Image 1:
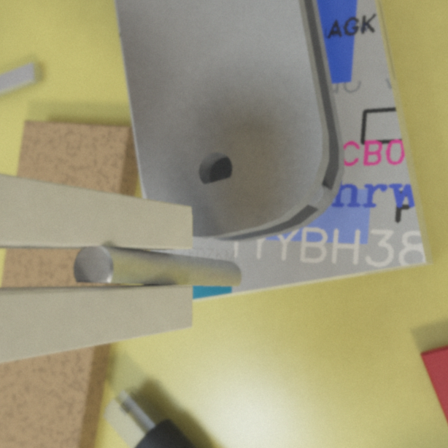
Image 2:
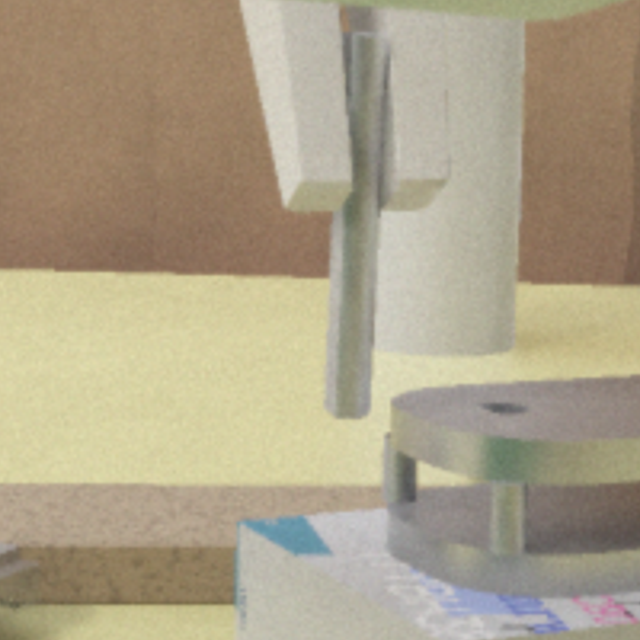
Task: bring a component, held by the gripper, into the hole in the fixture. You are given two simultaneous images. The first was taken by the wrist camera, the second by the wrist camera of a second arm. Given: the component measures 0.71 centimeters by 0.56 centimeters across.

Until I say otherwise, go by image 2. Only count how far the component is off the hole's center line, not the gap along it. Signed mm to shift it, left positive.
-21.5 mm
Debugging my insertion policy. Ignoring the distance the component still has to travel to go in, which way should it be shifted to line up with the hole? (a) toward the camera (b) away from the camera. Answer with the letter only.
b
